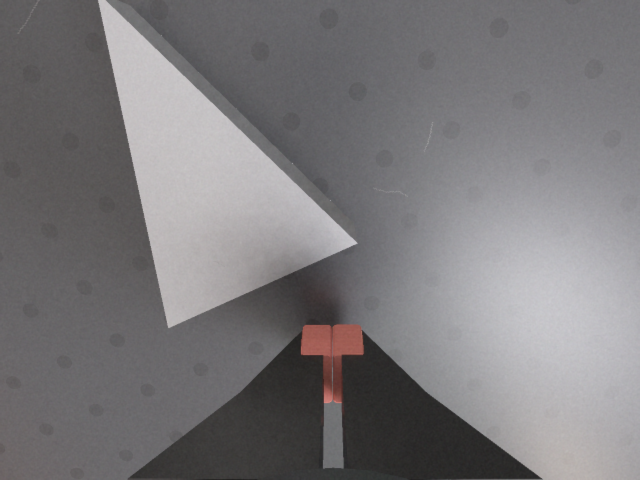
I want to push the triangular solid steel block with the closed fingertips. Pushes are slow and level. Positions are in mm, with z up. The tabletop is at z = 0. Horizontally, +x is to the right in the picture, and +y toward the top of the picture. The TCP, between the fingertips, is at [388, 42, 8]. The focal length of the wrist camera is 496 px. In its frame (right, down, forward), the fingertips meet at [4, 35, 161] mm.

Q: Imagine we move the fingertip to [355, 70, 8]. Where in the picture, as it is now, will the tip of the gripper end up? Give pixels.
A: [224, 263]

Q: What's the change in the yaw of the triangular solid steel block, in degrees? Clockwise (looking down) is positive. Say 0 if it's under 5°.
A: 24
